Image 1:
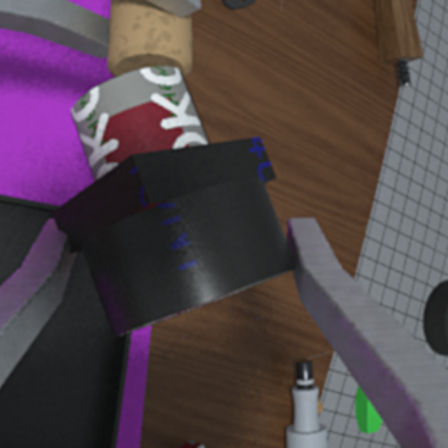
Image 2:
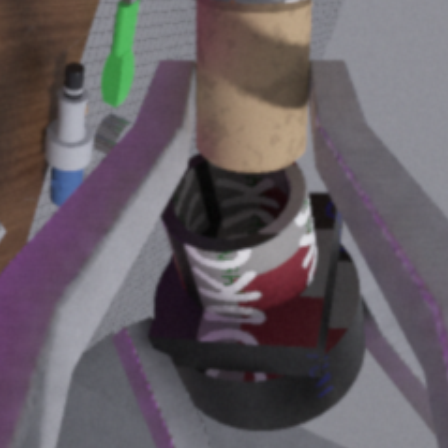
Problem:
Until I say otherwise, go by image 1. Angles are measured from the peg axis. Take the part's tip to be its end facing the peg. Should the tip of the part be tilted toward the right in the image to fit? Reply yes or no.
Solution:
yes
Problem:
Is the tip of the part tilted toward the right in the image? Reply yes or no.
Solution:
no
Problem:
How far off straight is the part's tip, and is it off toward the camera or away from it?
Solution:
9°, toward the camera
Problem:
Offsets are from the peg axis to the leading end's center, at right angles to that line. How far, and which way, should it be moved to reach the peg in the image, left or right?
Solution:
6.2 mm right
